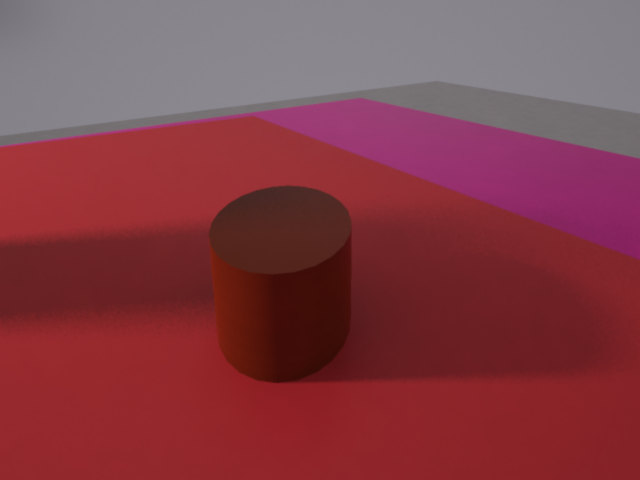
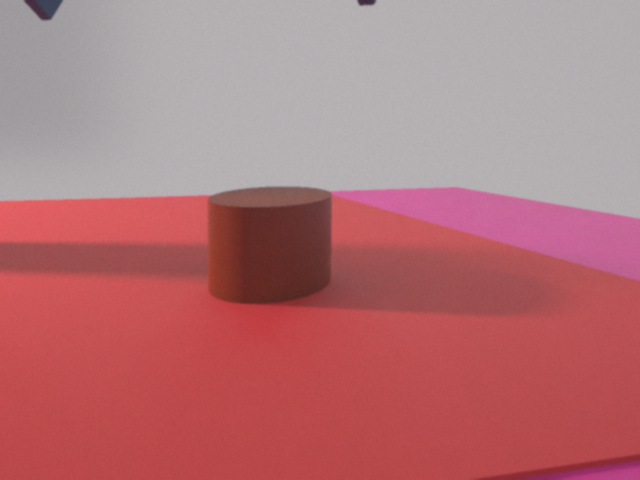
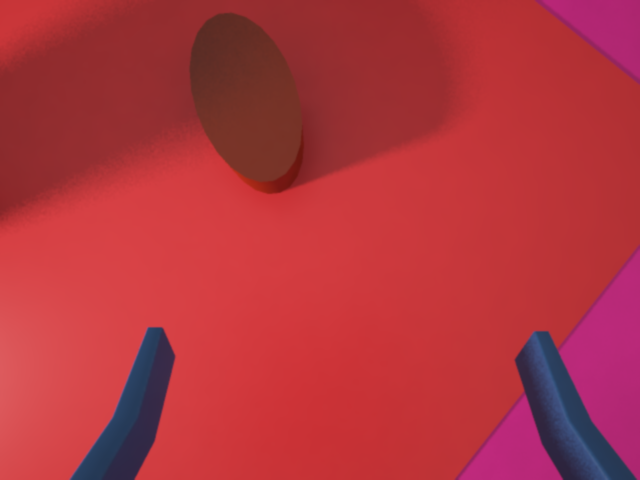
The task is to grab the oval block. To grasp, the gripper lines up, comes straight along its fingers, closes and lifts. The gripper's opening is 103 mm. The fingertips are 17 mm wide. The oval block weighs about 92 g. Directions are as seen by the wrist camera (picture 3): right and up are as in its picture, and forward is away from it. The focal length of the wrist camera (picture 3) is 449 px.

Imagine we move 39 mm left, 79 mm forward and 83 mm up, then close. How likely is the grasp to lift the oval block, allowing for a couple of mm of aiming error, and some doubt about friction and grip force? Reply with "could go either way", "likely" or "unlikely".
likely

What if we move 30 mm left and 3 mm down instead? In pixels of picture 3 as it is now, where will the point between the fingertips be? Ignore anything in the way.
(245, 356)

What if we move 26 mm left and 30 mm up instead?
(259, 240)
